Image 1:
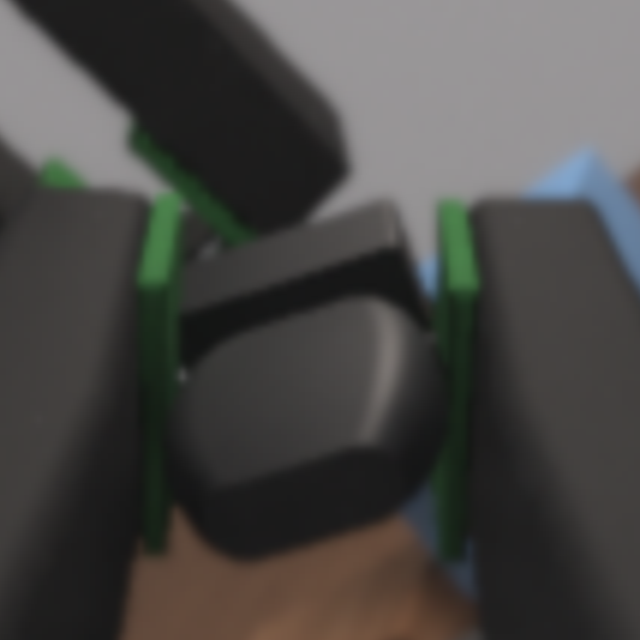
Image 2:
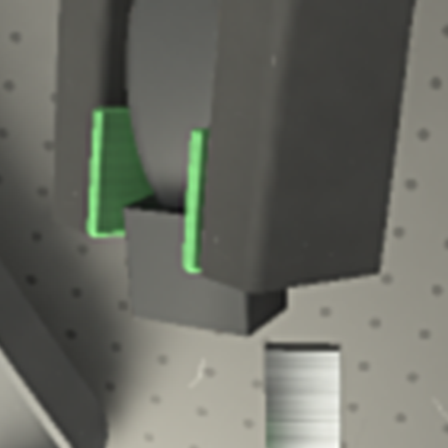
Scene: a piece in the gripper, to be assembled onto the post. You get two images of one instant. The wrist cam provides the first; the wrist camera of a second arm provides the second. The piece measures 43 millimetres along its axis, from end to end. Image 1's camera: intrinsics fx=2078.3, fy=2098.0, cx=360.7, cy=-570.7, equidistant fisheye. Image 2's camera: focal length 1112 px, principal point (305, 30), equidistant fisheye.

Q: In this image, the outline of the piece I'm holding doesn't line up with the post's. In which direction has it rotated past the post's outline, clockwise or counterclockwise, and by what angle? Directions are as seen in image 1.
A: Clockwise, 22°.
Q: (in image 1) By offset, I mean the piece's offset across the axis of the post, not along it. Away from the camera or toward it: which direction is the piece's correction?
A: Away from the camera.
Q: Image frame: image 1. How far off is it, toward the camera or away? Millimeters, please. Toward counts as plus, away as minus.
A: +8.1 mm
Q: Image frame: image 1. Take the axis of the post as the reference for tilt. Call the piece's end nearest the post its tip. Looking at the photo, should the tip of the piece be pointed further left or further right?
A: It should be pointed further right.
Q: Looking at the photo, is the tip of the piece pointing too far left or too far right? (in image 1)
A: It's pointing too far left.
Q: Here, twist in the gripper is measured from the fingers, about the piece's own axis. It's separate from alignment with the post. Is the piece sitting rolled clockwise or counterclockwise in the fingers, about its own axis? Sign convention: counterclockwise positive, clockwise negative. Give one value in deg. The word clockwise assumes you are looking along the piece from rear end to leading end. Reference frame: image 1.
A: 21
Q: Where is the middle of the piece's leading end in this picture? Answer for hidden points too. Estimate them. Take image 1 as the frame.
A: (308, 292)
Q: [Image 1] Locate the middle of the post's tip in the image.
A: (164, 342)
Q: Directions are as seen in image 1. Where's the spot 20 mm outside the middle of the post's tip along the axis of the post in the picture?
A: (127, 425)
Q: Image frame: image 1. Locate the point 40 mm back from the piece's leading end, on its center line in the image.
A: (304, 485)
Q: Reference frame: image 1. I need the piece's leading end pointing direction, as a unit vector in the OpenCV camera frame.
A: [-0.02, 0.13, 0.99]
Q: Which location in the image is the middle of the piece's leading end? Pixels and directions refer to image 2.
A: (210, 313)
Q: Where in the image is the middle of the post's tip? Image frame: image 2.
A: (302, 347)
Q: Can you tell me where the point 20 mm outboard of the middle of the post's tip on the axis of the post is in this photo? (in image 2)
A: (300, 188)
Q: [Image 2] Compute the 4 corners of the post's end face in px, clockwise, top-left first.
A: (265, 341), (340, 343), (339, 352), (263, 350)
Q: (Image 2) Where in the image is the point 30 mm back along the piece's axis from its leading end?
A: (195, 72)
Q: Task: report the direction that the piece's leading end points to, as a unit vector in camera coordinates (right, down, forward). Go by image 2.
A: [0.04, 0.99, 0.12]
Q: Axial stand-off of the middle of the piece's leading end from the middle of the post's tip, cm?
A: 0.25 cm
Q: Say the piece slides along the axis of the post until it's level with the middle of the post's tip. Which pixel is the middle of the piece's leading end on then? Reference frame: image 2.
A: (210, 332)
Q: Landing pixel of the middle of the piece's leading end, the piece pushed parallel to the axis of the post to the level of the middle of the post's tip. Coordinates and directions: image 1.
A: (309, 284)
